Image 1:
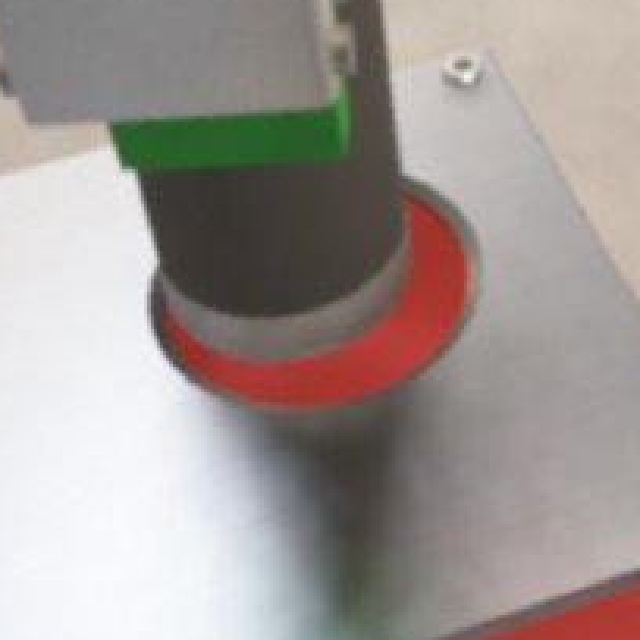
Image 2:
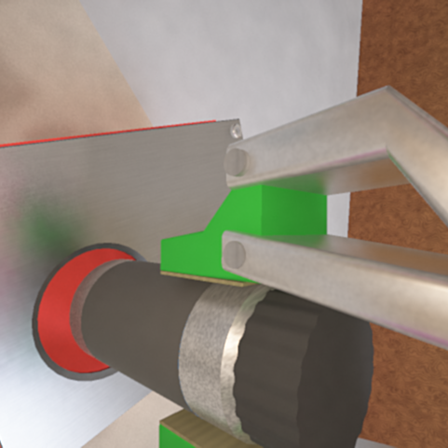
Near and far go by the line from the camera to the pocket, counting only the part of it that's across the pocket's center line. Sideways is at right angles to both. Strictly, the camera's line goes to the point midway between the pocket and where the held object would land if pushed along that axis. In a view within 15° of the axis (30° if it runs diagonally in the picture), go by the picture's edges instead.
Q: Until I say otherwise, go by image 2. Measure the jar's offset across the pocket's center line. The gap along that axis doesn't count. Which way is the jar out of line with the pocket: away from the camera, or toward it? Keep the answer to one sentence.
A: It is out of line away from the camera.

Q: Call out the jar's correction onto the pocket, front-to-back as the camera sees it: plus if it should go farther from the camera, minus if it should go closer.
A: -2.4 mm

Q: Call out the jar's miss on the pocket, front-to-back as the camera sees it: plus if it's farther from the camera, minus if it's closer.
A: +2.4 mm

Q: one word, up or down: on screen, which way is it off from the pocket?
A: up

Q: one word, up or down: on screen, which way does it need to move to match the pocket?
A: down
